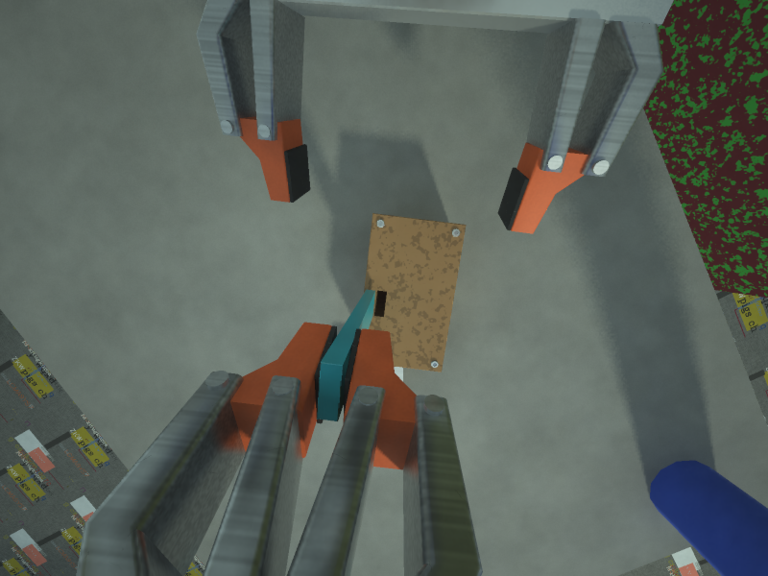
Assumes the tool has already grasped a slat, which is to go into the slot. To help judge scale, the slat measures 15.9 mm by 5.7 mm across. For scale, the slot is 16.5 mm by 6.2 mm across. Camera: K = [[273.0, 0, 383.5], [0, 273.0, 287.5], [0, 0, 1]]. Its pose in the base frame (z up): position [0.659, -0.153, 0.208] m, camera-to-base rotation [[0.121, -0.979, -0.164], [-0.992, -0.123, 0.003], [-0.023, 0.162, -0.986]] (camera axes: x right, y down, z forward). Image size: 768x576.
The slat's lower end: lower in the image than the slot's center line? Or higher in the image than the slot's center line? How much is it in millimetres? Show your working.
Tip at [369, 302], slot at [380, 303]
Gap along the axis ≈ 3.5 mm
Pushed straight in, it lands at [370, 301]
Its miss has a component of 2.4 px up in the image
Scale that way ≈ 1.56 px/mm
Offset = 2.4 / 1.56 = 1.5 mm
=> 1.5 mm higher
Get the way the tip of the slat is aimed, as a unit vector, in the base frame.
[0.02, -0.03, -1.00]
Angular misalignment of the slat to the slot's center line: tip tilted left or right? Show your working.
Tip at [369, 302]
50 mm back along its center line: [357, 329]
If it were straight, that would be at [361, 327]
The difference has a component of 3.3 px left
At about 2.31 px/mm, that's 3.3 / 2.31 = 1.4 mm
Its tail end leans asin(1.4 / 50) = 2° that way, so its tip points right
=> right
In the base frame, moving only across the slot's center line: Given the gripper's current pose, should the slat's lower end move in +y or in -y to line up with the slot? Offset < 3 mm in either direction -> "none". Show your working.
Move right ≈ 6.5 mm, along [0.12, -0.99, 0.00]
Move down in the image ≈ 1.5 mm, along [-0.99, -0.12, 0.00]
y: 6.5 × -0.99 + 1.5 × -0.12 = -6.6 mm
=> -y
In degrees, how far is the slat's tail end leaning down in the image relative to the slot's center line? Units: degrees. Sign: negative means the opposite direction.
1
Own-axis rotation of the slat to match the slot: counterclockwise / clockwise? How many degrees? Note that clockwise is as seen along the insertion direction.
1 deg clockwise
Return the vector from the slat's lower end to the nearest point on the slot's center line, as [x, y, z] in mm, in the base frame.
[-0.7, -6.7, 0.0]
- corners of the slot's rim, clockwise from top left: [377, 290], [387, 291], [383, 317], [374, 315]
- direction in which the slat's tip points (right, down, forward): [0.05, -0.18, 0.98]
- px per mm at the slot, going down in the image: 1.6
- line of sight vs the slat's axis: 15 deg
